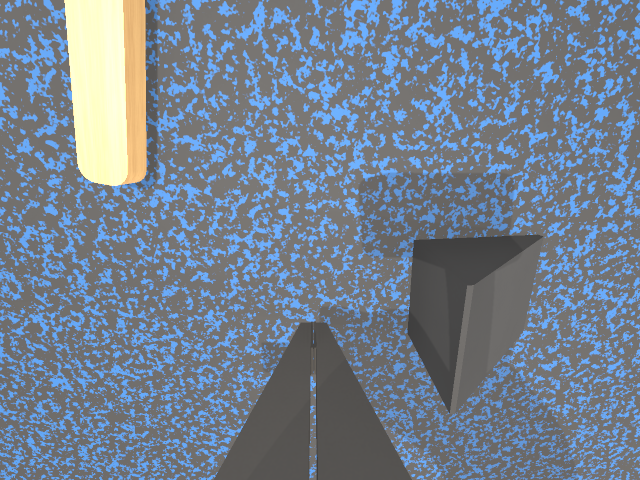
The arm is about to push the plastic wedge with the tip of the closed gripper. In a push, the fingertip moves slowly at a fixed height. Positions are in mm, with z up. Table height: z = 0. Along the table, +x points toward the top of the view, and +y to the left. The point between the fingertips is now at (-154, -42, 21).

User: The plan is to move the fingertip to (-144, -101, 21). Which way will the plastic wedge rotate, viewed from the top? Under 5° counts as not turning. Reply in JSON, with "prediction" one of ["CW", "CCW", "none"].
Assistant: {"prediction": "none"}

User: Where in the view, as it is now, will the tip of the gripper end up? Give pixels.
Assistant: (454, 313)

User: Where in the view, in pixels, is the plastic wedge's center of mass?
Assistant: (469, 304)

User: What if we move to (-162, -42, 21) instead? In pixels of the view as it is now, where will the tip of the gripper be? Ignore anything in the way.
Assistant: (313, 350)

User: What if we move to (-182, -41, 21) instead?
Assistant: (311, 387)

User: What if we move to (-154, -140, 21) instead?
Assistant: (540, 331)
